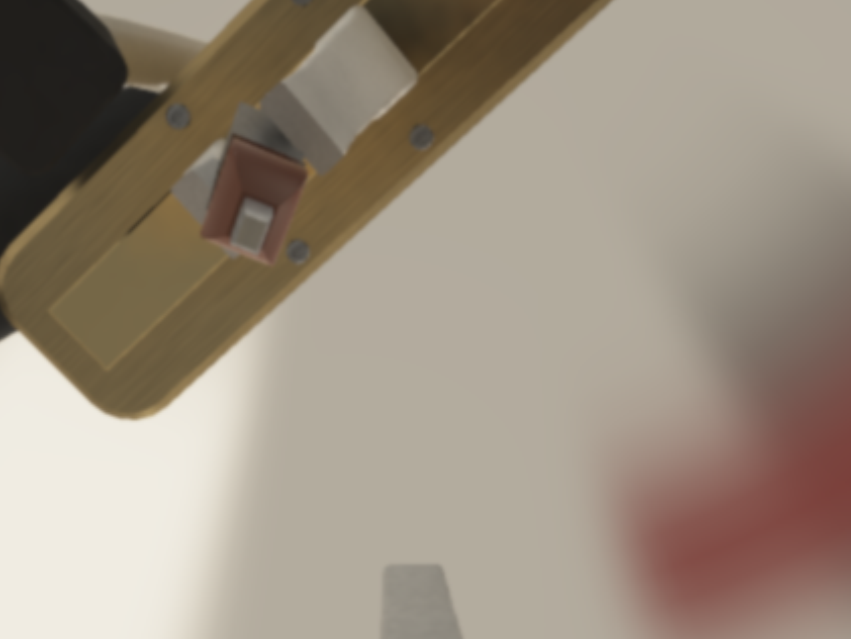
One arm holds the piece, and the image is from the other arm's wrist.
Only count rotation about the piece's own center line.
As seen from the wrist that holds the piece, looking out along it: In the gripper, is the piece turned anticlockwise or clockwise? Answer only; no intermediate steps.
clockwise

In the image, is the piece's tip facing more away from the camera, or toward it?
toward

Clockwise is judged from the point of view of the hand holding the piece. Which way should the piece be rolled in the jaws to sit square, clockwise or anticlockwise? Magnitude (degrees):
anticlockwise, 26 degrees

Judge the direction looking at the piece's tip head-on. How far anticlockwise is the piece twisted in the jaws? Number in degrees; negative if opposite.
+26
